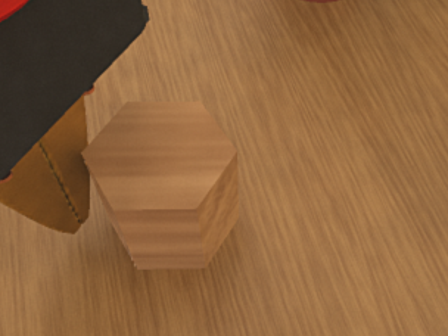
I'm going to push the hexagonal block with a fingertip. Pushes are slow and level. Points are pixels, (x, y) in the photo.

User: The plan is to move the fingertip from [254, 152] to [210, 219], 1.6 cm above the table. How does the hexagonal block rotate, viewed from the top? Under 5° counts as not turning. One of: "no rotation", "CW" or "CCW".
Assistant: CW
